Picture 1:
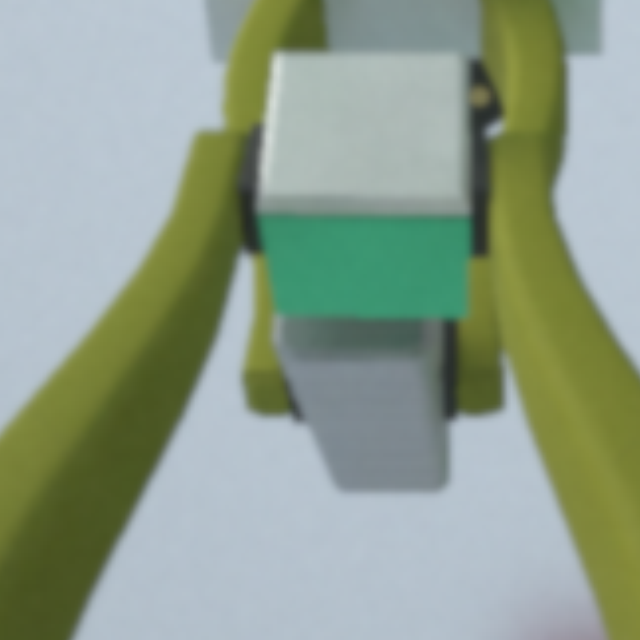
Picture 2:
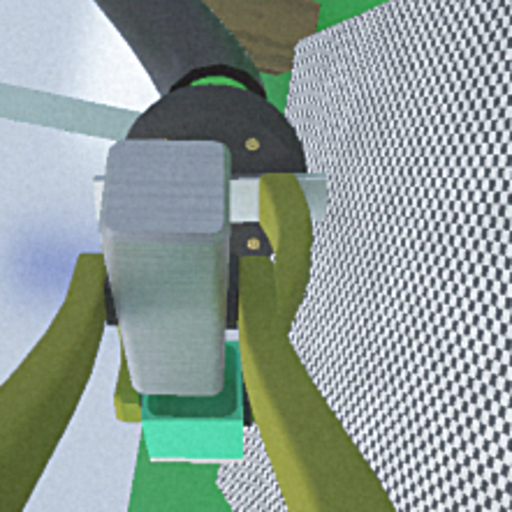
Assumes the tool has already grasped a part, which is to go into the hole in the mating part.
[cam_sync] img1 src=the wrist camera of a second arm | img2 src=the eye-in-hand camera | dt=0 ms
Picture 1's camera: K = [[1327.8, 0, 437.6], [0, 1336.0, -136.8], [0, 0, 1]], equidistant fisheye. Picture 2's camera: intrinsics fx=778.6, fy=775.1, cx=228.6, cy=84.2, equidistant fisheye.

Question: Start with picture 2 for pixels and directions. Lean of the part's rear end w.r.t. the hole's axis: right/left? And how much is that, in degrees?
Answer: right, 1°

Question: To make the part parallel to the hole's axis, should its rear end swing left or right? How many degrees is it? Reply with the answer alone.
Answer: left, 1°

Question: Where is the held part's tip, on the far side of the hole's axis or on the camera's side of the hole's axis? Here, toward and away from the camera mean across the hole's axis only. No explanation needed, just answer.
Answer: far side

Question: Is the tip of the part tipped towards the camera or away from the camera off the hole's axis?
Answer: away

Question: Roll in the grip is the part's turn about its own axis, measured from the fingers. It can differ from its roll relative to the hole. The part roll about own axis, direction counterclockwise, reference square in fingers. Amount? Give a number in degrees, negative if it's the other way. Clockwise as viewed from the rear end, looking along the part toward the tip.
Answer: 0

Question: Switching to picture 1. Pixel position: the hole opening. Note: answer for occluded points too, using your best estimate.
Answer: (374, 239)

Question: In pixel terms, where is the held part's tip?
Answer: (353, 284)

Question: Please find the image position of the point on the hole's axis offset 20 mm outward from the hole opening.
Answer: (379, 320)

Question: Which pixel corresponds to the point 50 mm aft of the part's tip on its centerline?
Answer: (382, 403)

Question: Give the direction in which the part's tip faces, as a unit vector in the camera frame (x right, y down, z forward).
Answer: [-0.04, -0.67, -0.74]

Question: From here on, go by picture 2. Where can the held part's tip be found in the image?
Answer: (178, 356)

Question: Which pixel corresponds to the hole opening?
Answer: (193, 379)

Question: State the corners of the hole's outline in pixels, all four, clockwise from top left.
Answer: (152, 343), (237, 343), (237, 416), (146, 416)

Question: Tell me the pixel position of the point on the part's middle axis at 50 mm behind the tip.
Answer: (170, 248)

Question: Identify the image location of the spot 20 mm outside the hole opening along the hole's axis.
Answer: (188, 333)

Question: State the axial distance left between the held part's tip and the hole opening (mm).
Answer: 7.7 mm

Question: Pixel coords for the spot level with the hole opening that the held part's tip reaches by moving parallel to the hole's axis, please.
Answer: (181, 372)

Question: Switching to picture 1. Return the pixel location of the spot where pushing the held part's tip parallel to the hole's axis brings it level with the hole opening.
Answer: (350, 251)

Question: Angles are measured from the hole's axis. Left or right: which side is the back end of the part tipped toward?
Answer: Right
